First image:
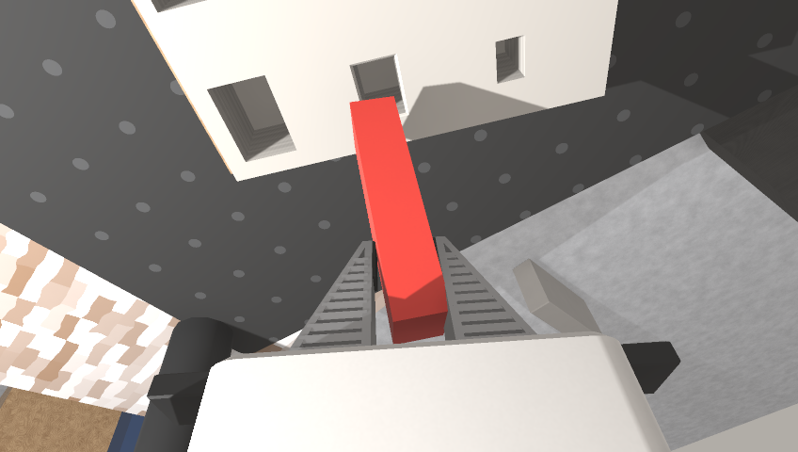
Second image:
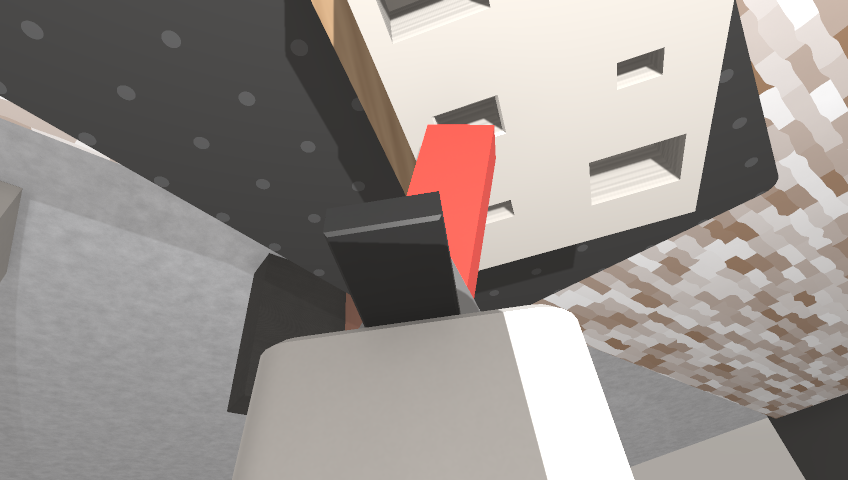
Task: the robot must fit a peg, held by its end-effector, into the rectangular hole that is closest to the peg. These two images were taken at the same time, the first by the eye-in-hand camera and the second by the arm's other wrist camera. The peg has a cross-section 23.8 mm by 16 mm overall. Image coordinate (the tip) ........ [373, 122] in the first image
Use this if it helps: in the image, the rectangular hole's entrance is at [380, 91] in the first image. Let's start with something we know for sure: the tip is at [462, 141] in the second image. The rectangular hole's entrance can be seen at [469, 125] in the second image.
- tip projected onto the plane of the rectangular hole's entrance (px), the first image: [370, 103]
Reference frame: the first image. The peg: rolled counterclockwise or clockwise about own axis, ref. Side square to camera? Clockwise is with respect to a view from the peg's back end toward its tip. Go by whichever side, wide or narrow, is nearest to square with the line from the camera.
clockwise
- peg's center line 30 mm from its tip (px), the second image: [448, 204]
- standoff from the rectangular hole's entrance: 15.7 mm
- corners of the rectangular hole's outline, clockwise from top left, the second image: [434, 118], [495, 97], [503, 132], [446, 150]
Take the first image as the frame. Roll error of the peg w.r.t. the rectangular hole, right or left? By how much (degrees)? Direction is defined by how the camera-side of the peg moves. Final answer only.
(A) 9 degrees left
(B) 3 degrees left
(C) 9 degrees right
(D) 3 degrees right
C
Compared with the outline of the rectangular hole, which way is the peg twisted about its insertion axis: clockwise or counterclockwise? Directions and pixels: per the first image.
It's twisted clockwise.
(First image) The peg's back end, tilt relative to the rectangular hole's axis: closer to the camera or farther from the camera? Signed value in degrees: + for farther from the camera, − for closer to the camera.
18
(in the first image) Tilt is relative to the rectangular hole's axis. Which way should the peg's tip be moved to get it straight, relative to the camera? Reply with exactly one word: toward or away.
away
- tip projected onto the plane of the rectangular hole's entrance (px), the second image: [456, 118]
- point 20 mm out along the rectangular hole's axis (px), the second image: [478, 156]
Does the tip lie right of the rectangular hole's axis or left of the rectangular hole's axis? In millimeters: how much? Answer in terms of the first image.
left, 4.8 mm
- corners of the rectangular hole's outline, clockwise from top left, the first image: [352, 66], [394, 56], [406, 113], [368, 122]
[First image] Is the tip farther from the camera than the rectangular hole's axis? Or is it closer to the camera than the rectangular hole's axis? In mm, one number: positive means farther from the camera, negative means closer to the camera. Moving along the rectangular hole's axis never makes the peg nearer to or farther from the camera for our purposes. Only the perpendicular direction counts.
4.6
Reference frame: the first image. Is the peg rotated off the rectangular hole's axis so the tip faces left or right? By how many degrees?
left, 3 degrees
